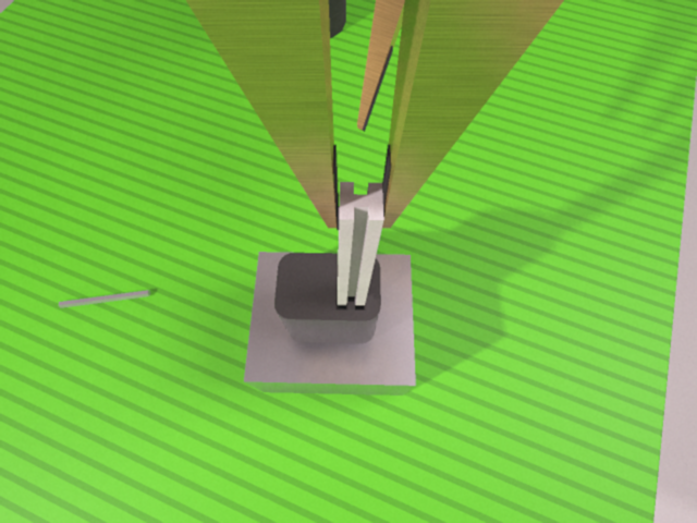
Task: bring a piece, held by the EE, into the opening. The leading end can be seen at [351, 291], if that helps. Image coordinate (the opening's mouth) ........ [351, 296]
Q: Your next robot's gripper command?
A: It's lined up and straight, so guide it straight in.
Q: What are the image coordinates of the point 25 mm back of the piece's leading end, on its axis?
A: [352, 275]
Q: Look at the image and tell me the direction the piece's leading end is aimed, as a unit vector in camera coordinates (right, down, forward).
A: [-0.03, 0.39, 0.92]
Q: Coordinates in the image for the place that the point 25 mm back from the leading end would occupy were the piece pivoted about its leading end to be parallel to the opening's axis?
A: [351, 275]
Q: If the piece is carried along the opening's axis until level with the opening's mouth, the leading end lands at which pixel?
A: [351, 296]
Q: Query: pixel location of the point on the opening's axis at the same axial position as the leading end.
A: [351, 291]
